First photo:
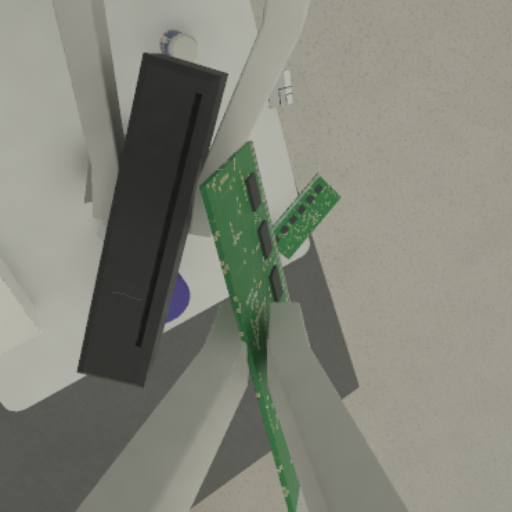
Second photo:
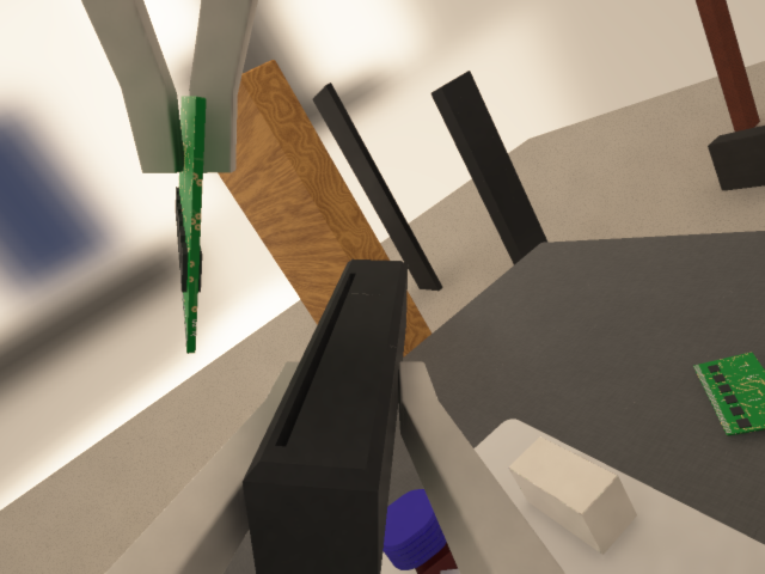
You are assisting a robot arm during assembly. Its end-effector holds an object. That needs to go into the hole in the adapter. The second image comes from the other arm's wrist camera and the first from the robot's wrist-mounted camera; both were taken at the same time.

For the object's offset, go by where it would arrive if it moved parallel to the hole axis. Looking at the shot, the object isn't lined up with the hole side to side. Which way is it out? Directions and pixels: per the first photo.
Right
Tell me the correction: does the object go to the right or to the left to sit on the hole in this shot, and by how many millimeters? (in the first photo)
To the left, 40 millimeters
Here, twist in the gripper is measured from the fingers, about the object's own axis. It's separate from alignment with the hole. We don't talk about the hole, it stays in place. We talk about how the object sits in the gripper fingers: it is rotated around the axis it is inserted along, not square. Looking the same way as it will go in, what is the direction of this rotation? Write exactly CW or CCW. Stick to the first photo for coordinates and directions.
CCW
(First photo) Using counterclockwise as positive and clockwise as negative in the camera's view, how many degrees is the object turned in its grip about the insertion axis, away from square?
+12.2°
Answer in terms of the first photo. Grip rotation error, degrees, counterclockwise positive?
+12.2°
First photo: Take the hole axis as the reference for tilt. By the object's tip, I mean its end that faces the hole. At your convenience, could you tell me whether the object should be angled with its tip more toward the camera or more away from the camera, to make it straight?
Away
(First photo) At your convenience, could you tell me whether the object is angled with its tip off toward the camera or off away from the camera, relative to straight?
Toward
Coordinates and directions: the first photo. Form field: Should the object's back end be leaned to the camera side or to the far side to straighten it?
The back end should be leaned 5.4° to the camera side.
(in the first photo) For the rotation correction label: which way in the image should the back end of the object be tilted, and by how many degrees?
Right, 8.7°
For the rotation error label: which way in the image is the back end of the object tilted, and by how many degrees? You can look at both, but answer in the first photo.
Left, 8.7°
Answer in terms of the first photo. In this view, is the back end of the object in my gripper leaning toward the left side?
Yes
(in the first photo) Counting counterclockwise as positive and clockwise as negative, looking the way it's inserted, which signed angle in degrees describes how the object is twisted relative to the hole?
28.5°
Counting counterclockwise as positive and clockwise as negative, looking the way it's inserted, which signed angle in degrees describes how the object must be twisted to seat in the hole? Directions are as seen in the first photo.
-28.5°
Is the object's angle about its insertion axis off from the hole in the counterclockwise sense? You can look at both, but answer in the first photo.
Yes.
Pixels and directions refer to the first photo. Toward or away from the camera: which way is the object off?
Away from the camera
